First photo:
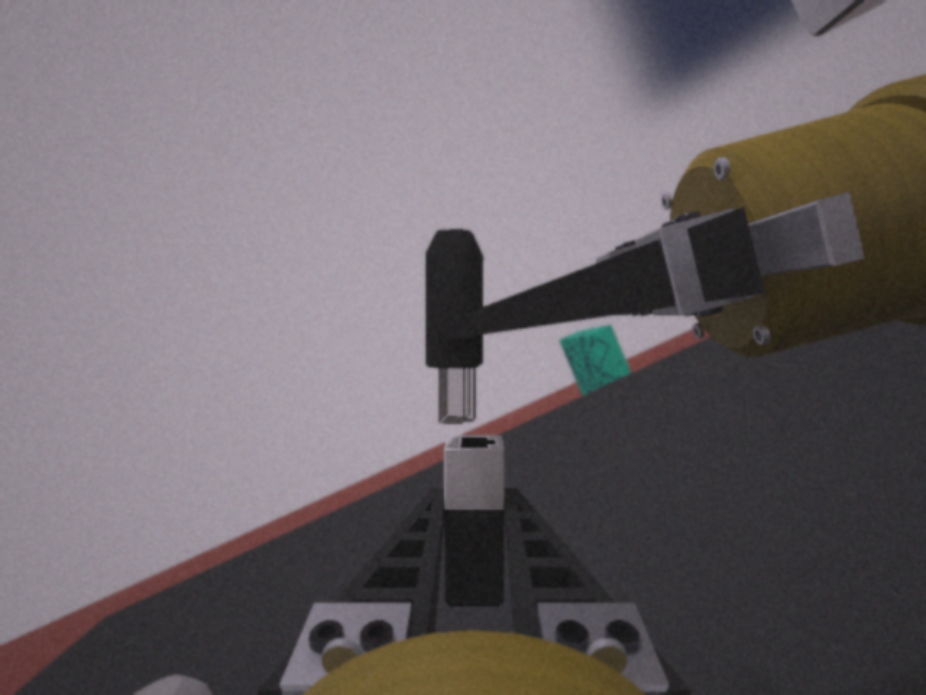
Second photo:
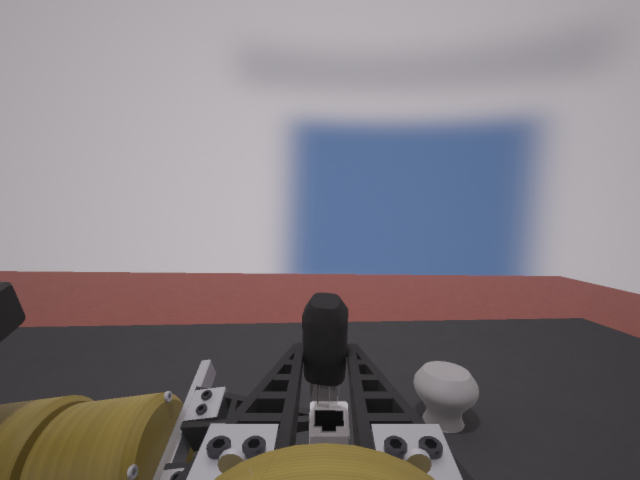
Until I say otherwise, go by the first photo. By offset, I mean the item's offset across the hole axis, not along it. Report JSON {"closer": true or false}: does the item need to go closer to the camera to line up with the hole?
{"closer": false}
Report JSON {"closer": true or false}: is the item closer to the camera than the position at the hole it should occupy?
{"closer": true}
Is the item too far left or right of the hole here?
left
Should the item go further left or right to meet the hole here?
right
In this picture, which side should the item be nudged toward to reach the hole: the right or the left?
It should be nudged toward the right.
